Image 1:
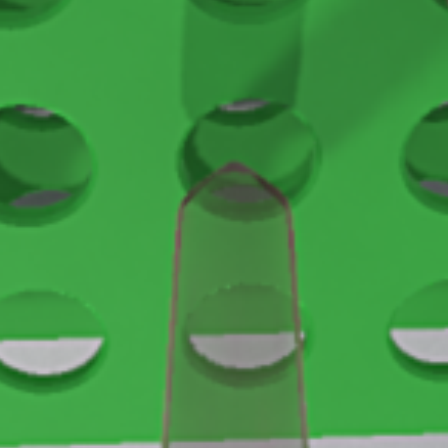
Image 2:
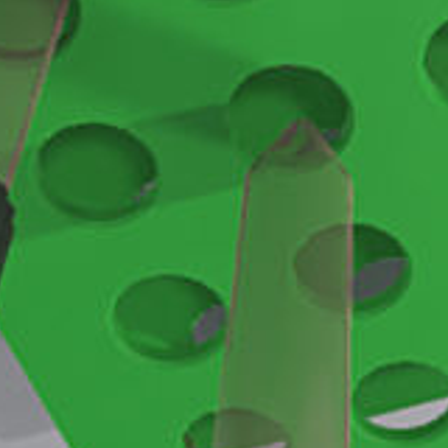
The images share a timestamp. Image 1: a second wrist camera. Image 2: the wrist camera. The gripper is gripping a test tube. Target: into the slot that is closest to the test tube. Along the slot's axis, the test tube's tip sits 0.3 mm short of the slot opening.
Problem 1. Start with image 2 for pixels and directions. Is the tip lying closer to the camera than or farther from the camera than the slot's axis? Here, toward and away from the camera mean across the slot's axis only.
Farther

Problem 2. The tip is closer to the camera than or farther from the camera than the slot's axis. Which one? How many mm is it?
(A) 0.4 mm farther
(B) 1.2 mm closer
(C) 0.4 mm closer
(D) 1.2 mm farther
D

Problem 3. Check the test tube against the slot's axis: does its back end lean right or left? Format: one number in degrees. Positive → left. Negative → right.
3

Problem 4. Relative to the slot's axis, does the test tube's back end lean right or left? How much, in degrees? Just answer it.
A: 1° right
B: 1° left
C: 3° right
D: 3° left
D

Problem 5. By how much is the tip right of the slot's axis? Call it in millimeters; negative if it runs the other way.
2.0

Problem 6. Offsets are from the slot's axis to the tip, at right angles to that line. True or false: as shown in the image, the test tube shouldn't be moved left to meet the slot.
False

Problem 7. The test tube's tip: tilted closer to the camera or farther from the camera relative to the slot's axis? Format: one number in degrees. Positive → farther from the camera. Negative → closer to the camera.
-3
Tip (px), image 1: [234, 172]
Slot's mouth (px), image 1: [249, 161]
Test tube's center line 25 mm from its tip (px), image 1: [234, 284]
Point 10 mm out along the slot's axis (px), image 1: [253, 206]
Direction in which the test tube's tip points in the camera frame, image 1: [0.00, -0.50, 0.86]
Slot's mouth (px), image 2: [287, 120]
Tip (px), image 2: [302, 129]
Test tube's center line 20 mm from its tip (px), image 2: [295, 231]
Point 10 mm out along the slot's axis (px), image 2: [287, 164]
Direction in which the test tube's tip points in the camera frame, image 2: [0.00, -0.51, 0.86]
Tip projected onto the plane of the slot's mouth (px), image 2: [302, 128]
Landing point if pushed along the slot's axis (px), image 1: [234, 171]

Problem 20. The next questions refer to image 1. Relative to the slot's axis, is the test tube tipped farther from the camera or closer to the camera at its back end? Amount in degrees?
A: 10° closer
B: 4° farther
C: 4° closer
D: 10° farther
C

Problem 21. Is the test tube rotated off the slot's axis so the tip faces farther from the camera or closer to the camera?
Farther

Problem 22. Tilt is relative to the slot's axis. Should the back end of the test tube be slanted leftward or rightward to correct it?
It should be slanted rightward.

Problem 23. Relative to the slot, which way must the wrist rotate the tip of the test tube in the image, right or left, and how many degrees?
Left, 2 degrees

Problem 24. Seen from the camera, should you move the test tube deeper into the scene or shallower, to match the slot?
Shallower

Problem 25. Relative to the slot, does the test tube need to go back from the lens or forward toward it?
Forward toward the lens, 1.3 mm.
